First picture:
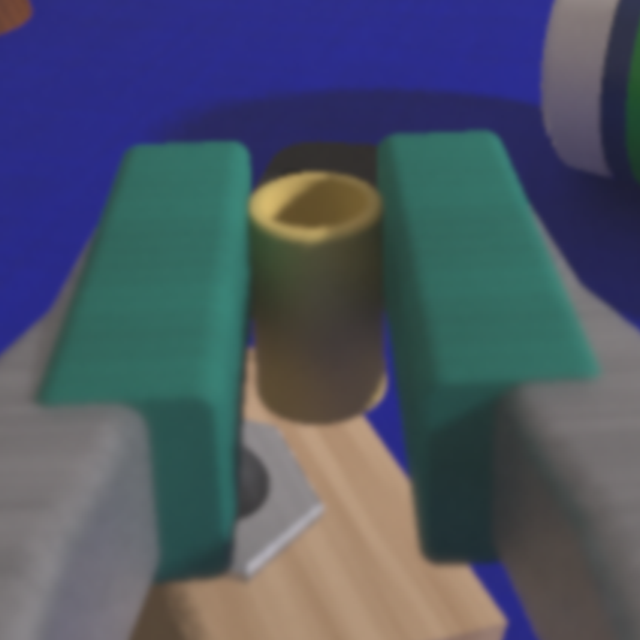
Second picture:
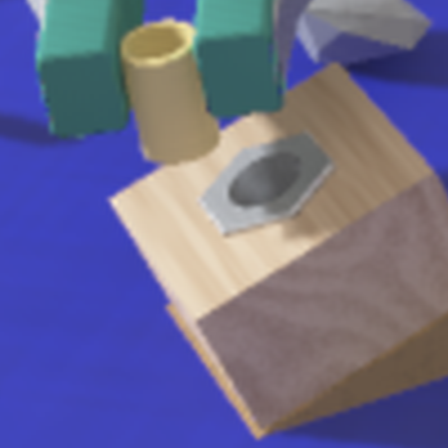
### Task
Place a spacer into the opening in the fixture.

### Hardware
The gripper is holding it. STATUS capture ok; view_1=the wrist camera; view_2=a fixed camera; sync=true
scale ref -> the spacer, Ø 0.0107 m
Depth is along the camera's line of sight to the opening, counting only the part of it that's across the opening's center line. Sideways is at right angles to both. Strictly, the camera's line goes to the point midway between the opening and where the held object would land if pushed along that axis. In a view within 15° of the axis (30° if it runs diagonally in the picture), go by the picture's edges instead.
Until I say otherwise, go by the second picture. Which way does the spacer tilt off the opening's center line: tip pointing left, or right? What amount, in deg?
14° left
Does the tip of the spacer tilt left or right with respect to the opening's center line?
Left
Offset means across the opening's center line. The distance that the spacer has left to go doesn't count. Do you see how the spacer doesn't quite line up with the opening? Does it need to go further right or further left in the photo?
It needs to go further right.
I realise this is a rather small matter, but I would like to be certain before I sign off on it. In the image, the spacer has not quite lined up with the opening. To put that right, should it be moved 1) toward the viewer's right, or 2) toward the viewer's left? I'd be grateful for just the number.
1
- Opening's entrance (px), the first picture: [205, 475]
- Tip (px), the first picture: [320, 381]
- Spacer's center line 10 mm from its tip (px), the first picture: [317, 274]
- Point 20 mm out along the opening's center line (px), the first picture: [253, 261]
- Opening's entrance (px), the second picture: [265, 179]
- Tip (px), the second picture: [181, 142]
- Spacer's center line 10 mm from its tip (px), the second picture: [167, 81]
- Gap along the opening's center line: 10.3 mm
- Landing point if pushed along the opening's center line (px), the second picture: [214, 197]
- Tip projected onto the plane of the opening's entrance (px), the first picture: [294, 488]
